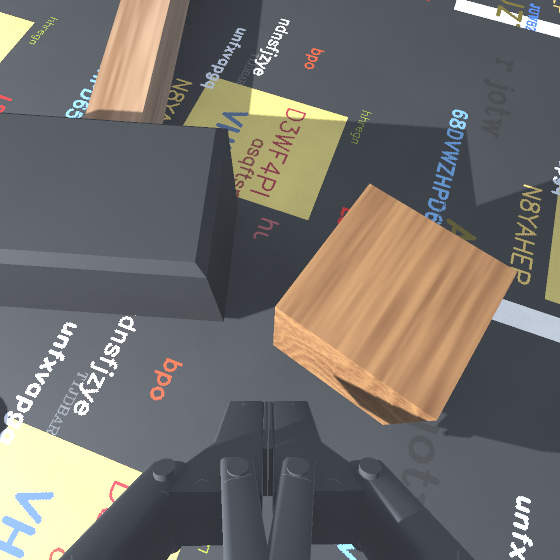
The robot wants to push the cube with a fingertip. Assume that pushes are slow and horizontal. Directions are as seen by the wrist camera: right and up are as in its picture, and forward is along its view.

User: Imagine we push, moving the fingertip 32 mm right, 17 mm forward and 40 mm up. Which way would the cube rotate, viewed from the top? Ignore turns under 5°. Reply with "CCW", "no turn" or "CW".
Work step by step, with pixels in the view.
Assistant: The push goes from (268, 424) to (371, 278).
In the view, it goes mostly up.
The center of mass is at (376, 313). Projected to the push's height, it's at (381, 308).
The push's line passes left of the center of mass.
Pushing up, left of the center of mass, turns it clockwise.
Answer: CW

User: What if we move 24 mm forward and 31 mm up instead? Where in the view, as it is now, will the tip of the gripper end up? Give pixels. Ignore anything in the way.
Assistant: (270, 306)

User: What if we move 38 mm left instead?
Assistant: (130, 424)
